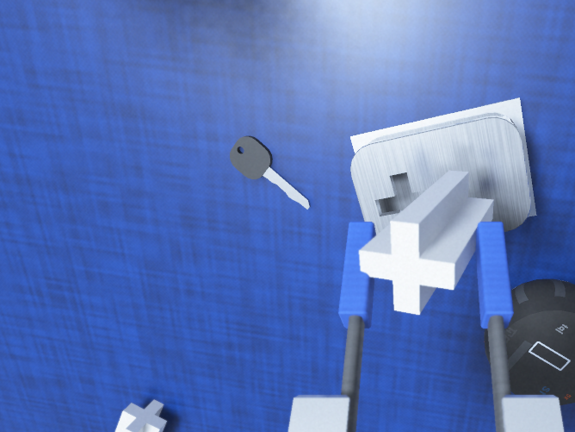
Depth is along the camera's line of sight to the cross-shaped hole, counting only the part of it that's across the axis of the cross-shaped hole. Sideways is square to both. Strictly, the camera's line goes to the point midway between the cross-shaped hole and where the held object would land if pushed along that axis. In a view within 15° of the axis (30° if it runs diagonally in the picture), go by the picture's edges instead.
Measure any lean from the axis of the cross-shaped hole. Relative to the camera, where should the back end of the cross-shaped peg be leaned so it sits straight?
Toward the camera

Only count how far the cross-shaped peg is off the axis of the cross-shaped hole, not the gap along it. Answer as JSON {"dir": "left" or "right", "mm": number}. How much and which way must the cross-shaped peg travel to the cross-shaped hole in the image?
{"dir": "left", "mm": 22.1}

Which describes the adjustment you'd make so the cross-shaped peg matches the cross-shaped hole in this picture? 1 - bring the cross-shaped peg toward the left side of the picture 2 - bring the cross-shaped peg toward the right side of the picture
1

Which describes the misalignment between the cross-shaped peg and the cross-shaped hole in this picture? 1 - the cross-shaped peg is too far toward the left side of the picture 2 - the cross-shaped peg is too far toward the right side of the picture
2

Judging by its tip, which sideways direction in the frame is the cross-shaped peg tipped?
Right

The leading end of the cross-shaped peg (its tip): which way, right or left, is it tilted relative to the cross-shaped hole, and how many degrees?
Right, 10°

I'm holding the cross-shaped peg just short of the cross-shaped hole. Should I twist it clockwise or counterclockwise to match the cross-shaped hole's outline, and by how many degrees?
Counterclockwise, 13 degrees.

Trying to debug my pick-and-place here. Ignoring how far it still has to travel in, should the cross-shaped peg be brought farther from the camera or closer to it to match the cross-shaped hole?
Farther
